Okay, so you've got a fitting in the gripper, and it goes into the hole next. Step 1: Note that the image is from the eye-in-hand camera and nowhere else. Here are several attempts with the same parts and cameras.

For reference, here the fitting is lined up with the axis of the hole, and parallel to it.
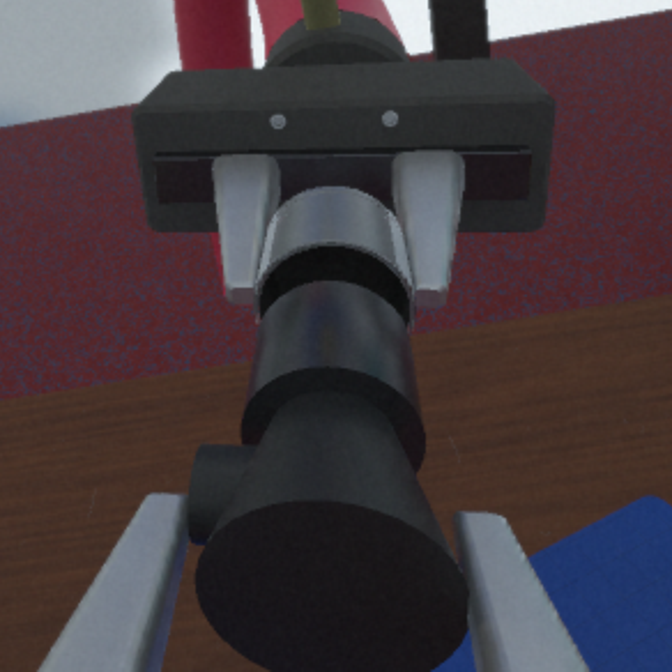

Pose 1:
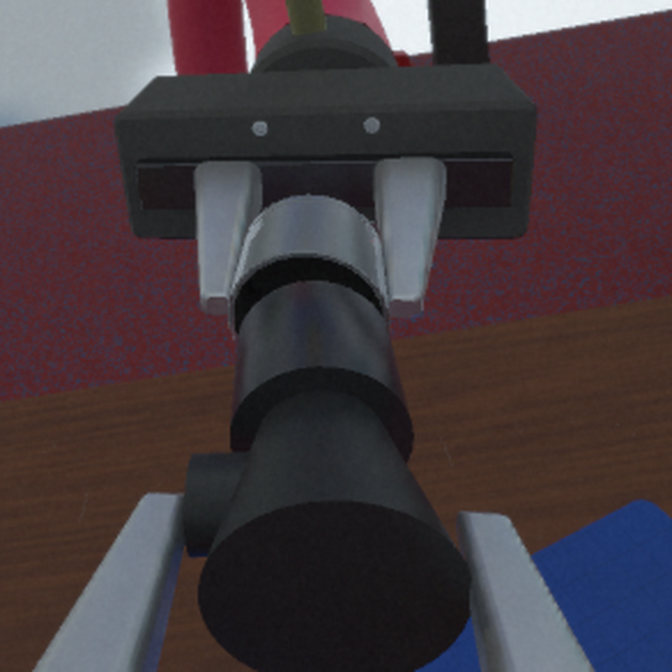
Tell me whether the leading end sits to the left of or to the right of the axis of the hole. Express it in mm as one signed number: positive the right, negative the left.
+1.4
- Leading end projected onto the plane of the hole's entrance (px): x=314, y=316

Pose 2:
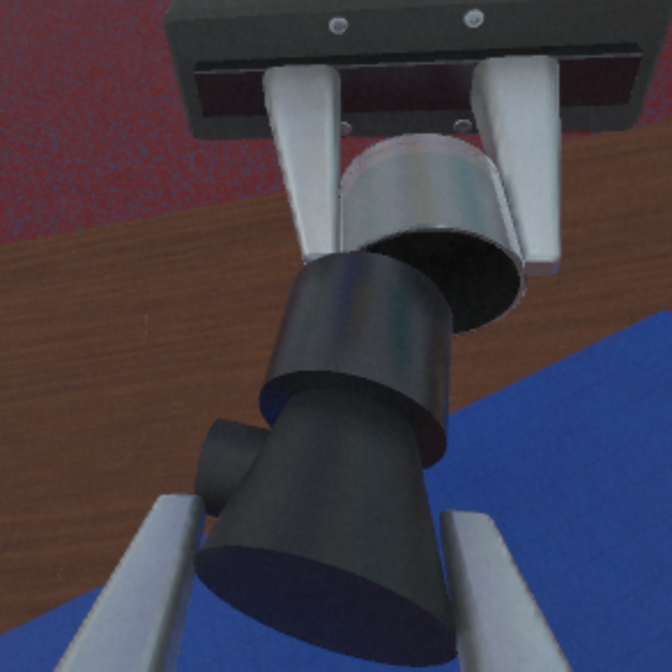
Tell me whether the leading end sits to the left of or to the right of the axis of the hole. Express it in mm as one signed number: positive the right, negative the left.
-11.5
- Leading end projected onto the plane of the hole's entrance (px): x=368, y=286

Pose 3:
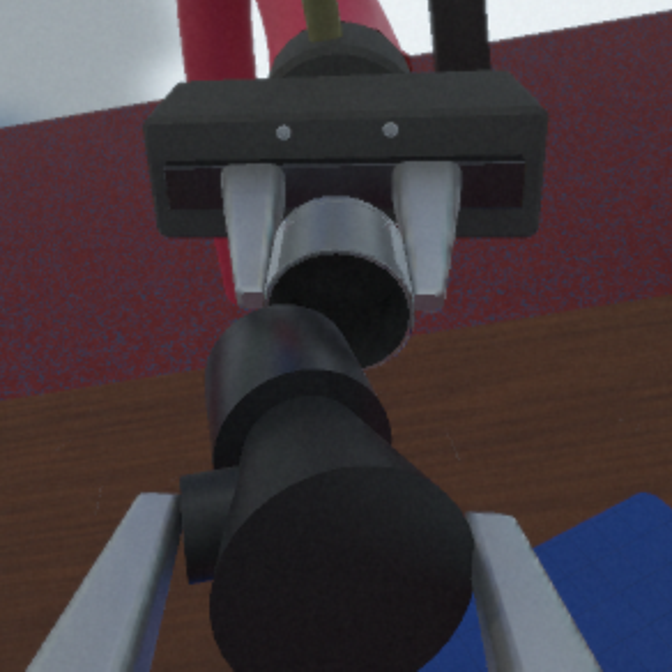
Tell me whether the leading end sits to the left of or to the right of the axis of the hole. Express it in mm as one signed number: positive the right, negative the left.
-11.7
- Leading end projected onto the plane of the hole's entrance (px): x=285, y=310

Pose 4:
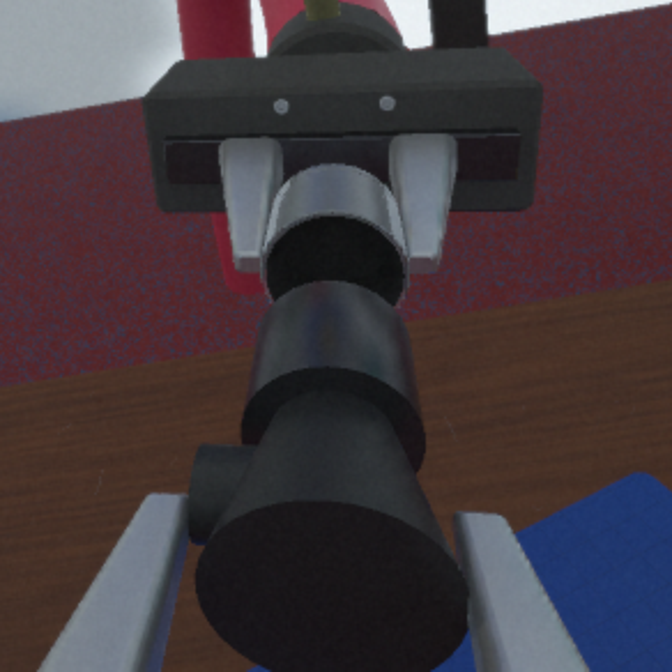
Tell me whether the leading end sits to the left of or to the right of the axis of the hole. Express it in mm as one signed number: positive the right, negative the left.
0.0
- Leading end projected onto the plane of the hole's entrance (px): x=333, y=277

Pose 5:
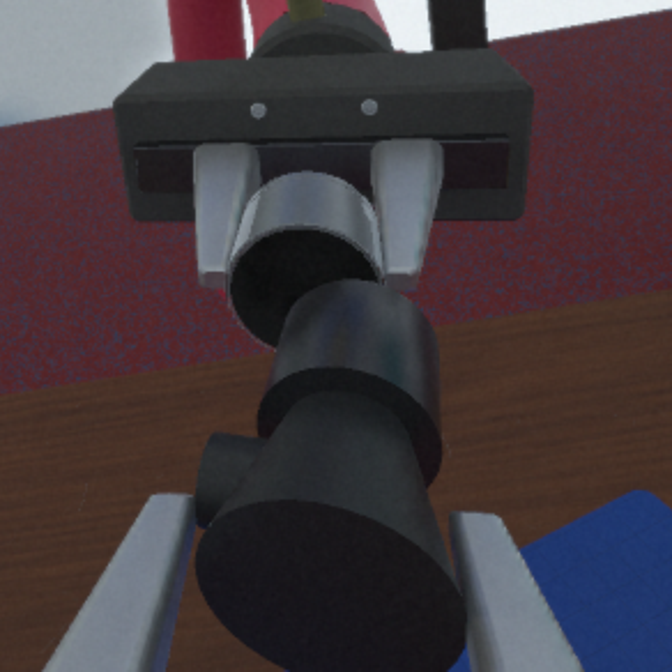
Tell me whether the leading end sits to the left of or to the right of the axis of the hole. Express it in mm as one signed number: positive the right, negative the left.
+11.4
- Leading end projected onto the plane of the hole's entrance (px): x=358, y=306

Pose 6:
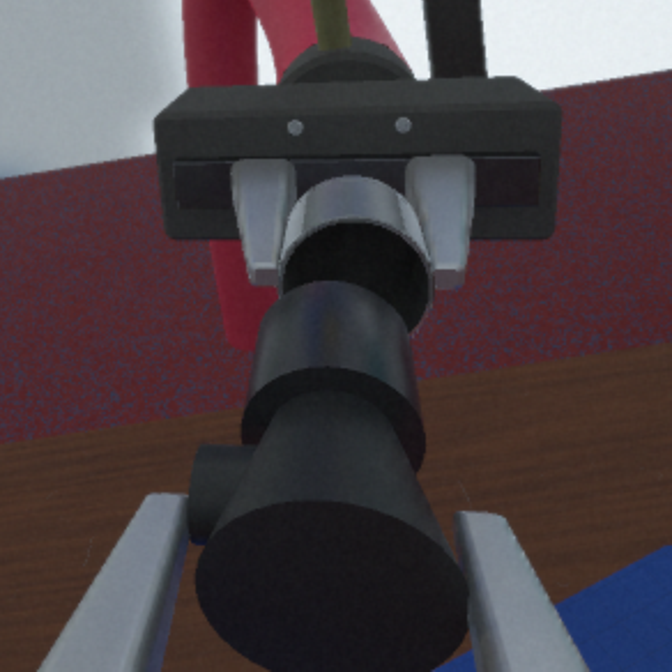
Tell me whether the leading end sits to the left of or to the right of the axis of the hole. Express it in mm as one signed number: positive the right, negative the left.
-4.6
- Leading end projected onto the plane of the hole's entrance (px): x=333, y=301

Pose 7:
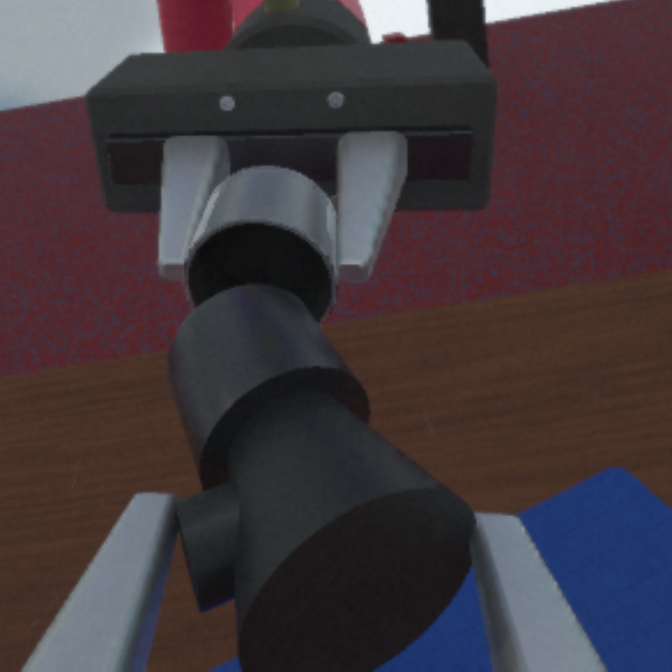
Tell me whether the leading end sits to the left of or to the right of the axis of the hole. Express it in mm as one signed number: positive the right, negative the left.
-1.3
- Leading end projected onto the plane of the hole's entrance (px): x=251, y=290
